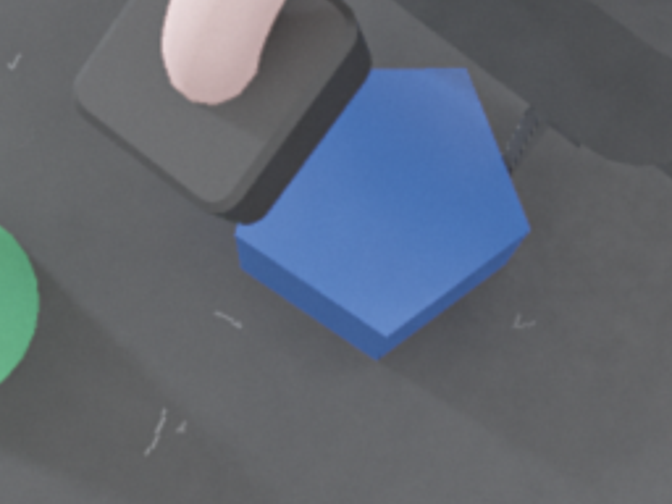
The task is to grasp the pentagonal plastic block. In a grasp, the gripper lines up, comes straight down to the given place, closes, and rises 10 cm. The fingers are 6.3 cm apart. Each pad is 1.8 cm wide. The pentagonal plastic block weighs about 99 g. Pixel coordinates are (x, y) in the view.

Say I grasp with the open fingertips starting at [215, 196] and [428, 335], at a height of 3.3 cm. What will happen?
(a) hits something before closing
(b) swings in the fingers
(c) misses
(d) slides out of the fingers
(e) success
c
